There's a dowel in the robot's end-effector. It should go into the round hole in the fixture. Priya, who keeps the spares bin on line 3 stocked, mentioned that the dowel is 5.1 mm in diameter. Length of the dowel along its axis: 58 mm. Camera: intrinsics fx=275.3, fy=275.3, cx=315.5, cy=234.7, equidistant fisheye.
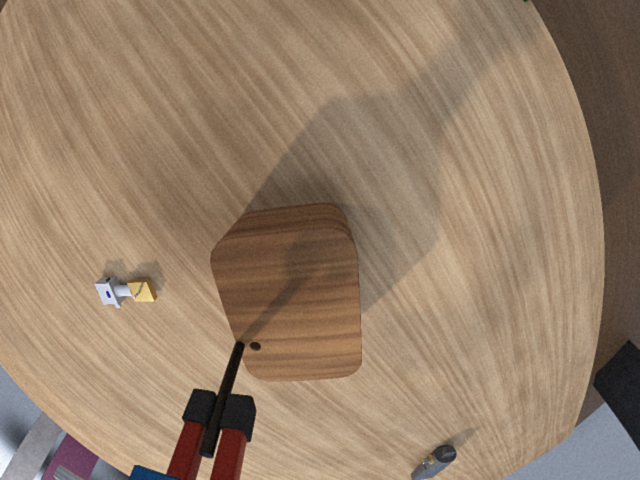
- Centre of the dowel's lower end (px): x=239, y=345
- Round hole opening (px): x=255, y=346
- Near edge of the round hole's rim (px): x=256, y=342
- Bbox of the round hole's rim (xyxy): [249, 342, 260, 350]
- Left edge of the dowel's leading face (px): x=234, y=343
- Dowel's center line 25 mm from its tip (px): x=227, y=385
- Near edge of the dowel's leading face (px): x=240, y=341
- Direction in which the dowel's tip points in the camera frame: [0.01, -0.36, 0.93]
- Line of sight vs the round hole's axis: 45.8°
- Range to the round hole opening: 13.4 cm
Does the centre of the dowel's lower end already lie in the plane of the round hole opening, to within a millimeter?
Yes
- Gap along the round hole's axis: 0 mm
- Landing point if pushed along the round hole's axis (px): x=240, y=344
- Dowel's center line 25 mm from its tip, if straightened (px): x=227, y=385
